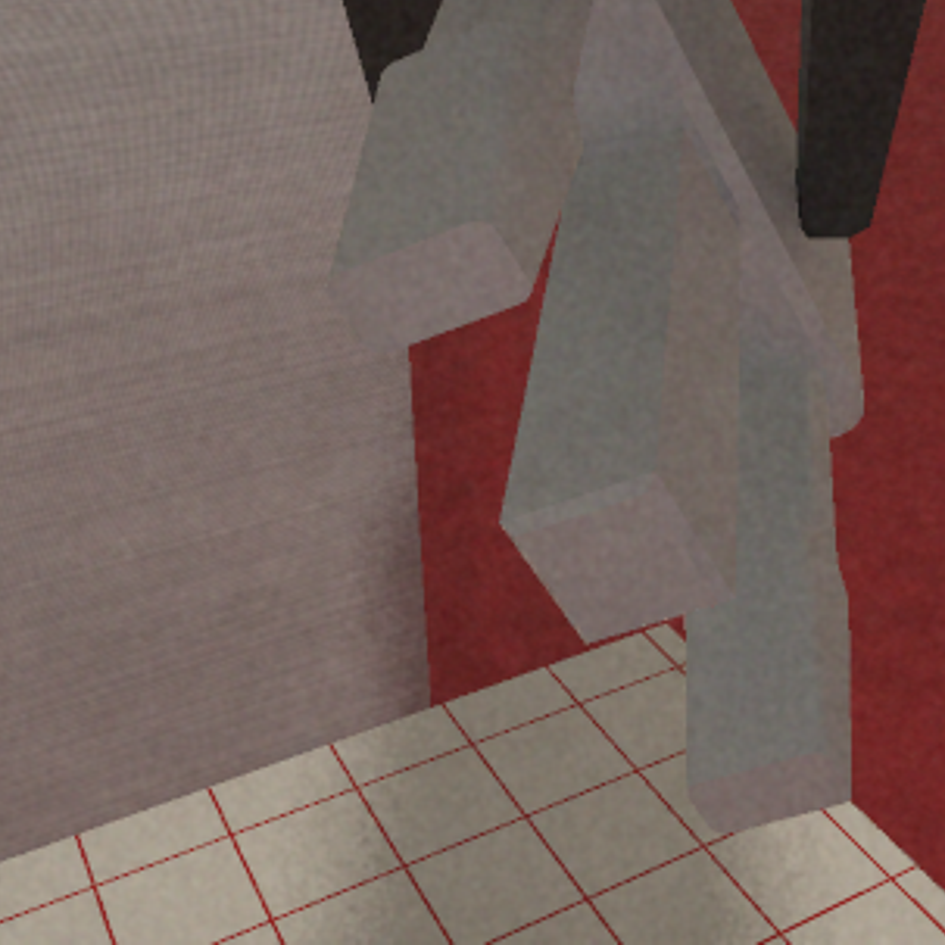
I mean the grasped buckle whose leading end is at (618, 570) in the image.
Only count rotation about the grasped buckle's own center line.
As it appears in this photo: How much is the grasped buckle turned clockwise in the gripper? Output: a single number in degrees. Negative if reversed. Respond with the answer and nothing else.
-25

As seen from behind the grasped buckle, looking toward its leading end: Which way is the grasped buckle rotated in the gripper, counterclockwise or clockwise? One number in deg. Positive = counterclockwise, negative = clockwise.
-25

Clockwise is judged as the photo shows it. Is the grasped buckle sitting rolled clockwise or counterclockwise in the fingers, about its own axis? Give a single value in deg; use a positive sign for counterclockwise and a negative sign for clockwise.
25

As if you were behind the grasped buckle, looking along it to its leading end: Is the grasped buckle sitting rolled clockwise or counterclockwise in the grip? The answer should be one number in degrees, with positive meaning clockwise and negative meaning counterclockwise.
25
